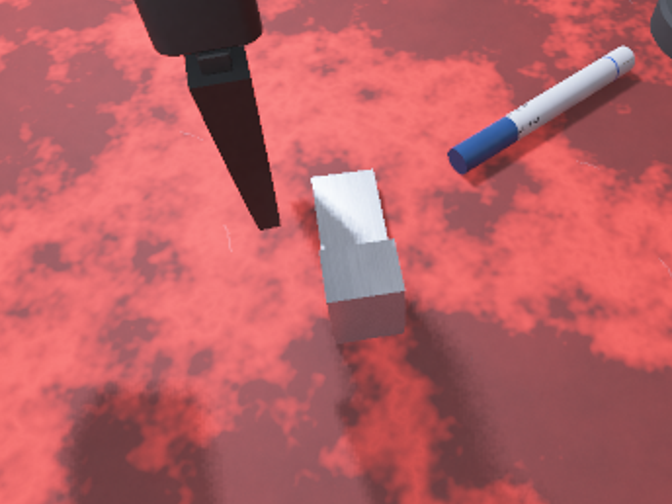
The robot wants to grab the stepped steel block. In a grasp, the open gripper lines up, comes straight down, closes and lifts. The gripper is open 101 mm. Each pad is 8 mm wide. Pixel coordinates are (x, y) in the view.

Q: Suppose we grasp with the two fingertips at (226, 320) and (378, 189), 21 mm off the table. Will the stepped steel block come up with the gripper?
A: No.
